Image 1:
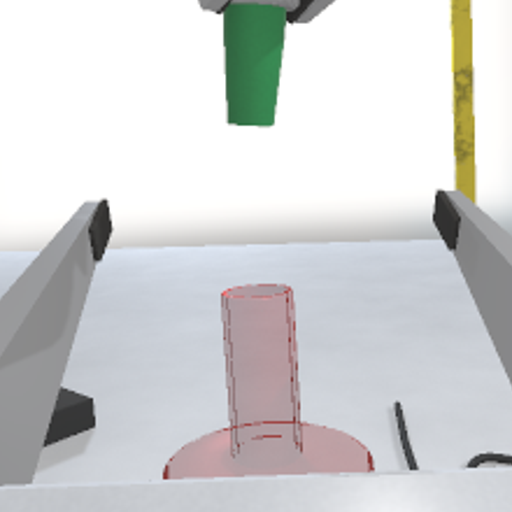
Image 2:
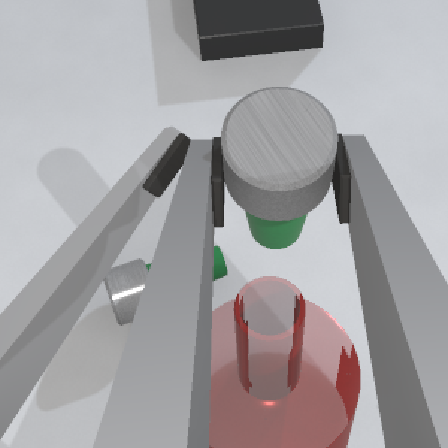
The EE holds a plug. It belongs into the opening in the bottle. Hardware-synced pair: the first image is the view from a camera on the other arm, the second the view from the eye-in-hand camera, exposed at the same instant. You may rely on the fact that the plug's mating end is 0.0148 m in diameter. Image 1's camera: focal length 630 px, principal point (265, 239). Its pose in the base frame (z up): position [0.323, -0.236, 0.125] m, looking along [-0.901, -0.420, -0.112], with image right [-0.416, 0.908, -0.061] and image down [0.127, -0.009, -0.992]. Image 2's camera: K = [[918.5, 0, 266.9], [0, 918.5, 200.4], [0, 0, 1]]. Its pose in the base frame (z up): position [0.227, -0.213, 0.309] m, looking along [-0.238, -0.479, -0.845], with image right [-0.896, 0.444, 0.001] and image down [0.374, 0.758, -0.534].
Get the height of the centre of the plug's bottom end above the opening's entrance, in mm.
41.9
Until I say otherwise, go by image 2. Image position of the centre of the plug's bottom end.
(275, 224)
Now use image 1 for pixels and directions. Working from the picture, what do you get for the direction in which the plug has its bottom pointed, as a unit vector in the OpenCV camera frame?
[-0.05, 0.97, 0.23]
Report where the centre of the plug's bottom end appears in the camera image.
(250, 124)
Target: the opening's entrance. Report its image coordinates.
(256, 290)
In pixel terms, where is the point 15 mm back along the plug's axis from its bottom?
(253, 62)
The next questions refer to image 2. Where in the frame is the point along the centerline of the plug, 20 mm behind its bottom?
(277, 188)
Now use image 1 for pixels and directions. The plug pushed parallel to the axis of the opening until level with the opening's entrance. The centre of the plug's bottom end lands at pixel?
(261, 290)
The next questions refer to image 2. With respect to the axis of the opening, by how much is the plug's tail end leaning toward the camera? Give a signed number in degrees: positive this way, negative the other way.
9.5
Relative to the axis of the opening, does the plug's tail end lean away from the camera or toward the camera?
toward
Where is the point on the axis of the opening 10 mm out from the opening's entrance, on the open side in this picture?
(269, 289)
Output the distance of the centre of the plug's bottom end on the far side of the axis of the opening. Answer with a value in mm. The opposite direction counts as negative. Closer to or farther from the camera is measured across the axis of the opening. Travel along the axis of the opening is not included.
-0.2
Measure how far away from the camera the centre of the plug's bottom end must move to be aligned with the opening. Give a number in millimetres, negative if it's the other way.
0.2
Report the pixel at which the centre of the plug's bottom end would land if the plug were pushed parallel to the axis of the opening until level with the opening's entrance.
(274, 308)
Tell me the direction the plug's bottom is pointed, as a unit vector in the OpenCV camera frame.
[-0.01, 0.39, 0.92]
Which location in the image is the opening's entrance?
(269, 307)
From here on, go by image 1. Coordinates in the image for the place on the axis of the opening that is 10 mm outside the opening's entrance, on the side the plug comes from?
(254, 252)
